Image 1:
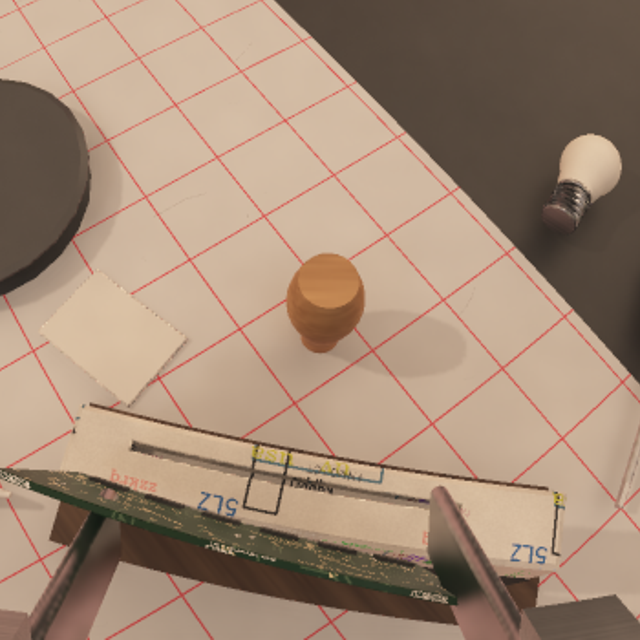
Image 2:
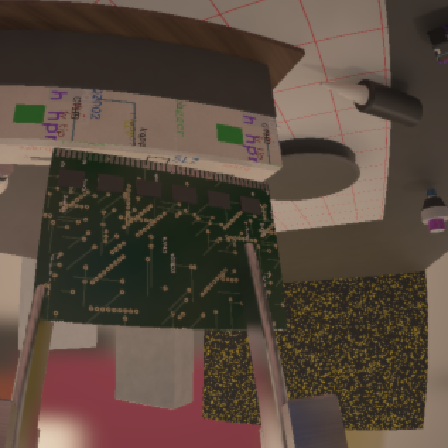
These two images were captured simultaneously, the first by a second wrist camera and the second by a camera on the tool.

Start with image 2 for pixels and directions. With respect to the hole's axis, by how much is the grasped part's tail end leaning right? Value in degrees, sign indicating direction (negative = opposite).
0.6

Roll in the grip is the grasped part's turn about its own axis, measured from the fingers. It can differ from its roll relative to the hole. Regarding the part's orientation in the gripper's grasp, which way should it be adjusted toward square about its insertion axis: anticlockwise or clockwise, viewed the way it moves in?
Anticlockwise

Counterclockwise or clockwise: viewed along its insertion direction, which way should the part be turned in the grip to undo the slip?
It should be turned counterclockwise in the grip.

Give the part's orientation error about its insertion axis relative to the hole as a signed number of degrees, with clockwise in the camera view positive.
3.4°

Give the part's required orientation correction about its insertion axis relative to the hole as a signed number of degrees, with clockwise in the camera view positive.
-3.4°

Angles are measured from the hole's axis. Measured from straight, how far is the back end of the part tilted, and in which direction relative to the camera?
11.4°, toward the camera

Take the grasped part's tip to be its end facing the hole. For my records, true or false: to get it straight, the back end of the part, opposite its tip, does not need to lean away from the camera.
False

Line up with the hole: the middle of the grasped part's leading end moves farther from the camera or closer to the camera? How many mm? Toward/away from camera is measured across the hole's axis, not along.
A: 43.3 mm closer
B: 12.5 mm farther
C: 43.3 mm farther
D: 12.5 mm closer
B
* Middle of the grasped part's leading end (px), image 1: (244, 525)
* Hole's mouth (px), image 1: (295, 481)
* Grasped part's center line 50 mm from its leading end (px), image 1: (234, 543)
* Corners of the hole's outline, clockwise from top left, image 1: (136, 442), (457, 503), (456, 512), (134, 451)
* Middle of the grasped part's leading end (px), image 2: (169, 164)
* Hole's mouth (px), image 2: (136, 165)
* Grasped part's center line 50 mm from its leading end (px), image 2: (172, 290)
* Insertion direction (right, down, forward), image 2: [0.01, -0.98, 0.18]
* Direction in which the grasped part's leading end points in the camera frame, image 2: [0.00, -0.93, 0.37]
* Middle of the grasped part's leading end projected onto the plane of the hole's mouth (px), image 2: (169, 152)
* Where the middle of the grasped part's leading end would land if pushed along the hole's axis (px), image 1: (245, 528)
